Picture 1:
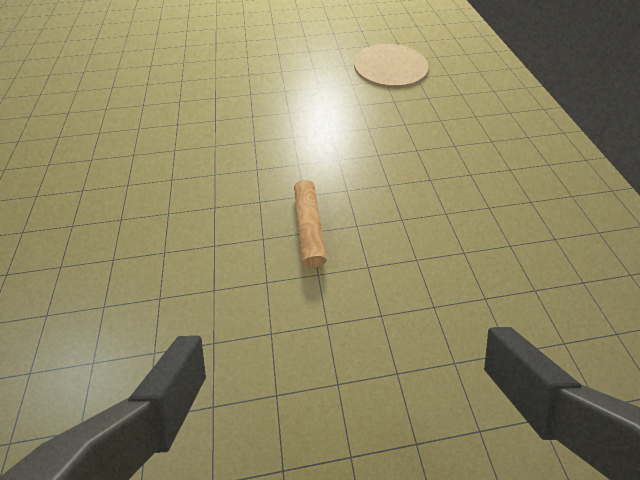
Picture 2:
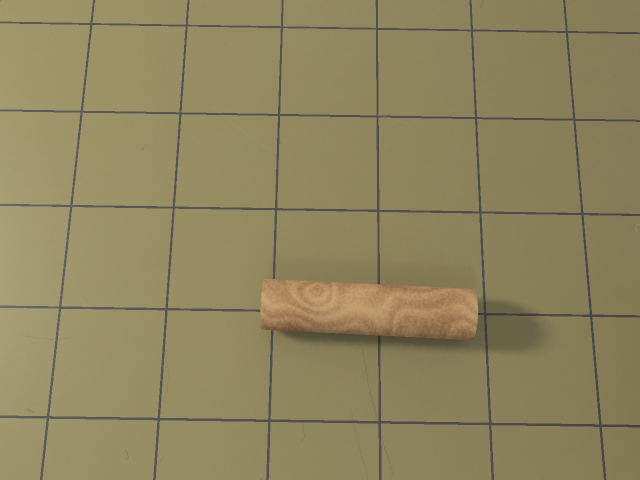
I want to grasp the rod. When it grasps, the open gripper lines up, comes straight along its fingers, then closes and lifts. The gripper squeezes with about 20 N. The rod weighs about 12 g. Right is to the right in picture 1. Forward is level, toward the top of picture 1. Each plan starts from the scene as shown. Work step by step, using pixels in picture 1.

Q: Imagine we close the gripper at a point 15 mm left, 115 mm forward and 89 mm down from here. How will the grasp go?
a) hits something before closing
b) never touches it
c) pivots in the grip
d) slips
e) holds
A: Open fingertips: (246, 230) and (377, 226)
Their height above the table: 15 mm
Way in: clear.
The fingers overlap it by 12 mm from their tips.
Width at the pads: 17 mm
Once gripped, the pads press on it about 10° from head-on.
Weight: about 12 g
Center of mass: (309, 221)
The pads can hold that.
Answer: e

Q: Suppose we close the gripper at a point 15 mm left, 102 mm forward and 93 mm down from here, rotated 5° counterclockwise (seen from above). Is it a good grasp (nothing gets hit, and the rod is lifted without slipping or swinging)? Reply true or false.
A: Open fingertips: (245, 251) and (377, 239)
Their height above the table: 12 mm
Way in: clear.
The fingers overlap it by 14 mm from their tips.
Width at the pads: 17 mm
Once gripped, the pads press on it head-on.
Weight: about 12 g
Center of mass: (309, 221)
The pads can hold that.
Answer: true

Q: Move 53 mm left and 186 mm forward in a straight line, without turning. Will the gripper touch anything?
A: Path of the gripper's tip: (345, 353) to (254, 64)
Height above the table: 104 mm to 104 mm
Nothing is in the way.
Answer: No.

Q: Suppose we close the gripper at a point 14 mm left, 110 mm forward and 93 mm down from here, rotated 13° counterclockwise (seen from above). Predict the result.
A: Open fingertips: (248, 250) and (375, 223)
Their height above the table: 12 mm
Way in: clear.
The fingers overlap it by 17 mm from their tips.
Width at the pads: 18 mm
Once gripped, the pads press on it about 5° from head-on.
Weight: about 12 g
Center of mass: (309, 221)
The pads can hold that.
Answer: It's held firmly, and lifts cleanly.
